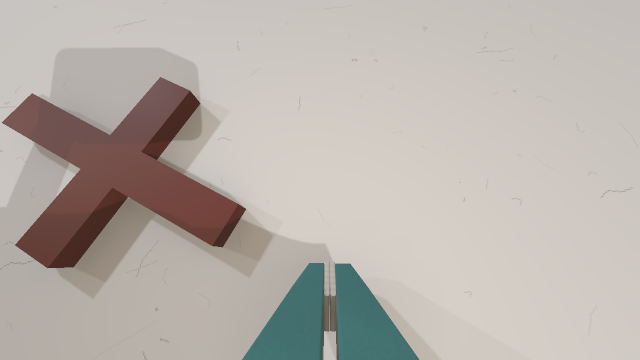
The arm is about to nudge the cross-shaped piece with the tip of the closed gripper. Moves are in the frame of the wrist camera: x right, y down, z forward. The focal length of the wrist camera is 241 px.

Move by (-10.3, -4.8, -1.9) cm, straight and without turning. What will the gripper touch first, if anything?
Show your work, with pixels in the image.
Path of the gripper's tip: (329, 278) to (4, 148)
Height above the table: 0.6 cm to 4.1 cm
Nothing is in the way.
Answer: Nothing
